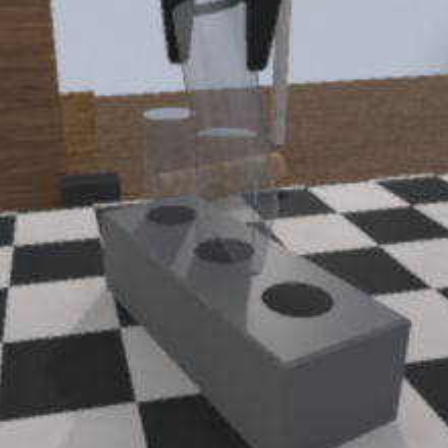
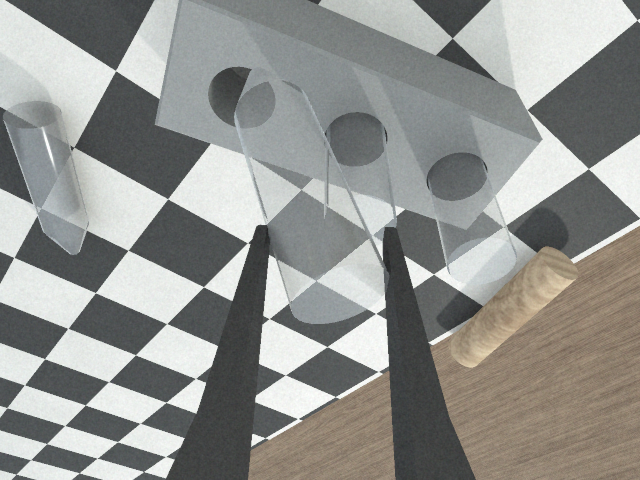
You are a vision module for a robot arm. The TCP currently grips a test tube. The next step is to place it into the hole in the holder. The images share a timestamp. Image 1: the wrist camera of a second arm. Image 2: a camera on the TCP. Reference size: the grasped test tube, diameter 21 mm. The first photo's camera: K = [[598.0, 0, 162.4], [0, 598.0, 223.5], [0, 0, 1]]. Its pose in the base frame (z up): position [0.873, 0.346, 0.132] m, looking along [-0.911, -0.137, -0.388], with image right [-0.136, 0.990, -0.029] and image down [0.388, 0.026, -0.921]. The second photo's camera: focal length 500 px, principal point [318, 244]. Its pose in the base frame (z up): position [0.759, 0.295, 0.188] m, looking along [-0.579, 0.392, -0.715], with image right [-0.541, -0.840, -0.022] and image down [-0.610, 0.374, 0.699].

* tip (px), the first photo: [252, 274]
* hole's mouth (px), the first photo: [297, 299]
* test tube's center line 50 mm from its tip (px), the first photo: [225, 105]
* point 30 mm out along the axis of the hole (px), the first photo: [302, 209]
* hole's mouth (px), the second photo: [241, 99]
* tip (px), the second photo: [257, 75]
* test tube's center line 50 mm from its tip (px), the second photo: [303, 195]
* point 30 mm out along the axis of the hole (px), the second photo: [228, 150]
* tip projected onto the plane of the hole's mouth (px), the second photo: [262, 57]
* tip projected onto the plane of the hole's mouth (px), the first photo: [251, 309]
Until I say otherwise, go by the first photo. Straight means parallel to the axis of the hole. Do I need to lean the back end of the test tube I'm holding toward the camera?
Yes.
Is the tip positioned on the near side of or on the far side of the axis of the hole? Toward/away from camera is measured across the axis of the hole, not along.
near side
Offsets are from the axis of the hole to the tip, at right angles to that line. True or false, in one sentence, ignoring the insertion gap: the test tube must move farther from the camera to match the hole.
True, it must move farther from the camera.
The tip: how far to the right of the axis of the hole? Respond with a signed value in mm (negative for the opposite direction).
-13.7
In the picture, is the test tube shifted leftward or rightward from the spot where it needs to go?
It's shifted leftward.
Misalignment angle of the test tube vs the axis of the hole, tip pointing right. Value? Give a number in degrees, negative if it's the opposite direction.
11
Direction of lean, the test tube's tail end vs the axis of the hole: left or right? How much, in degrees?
left, 11°
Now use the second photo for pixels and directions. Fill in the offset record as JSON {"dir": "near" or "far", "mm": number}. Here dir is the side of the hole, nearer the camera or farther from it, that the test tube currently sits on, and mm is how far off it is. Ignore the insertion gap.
{"dir": "near", "mm": 15.9}
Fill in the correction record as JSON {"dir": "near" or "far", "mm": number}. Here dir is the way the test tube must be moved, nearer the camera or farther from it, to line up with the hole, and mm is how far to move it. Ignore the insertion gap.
{"dir": "far", "mm": 15.9}
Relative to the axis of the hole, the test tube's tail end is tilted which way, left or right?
right
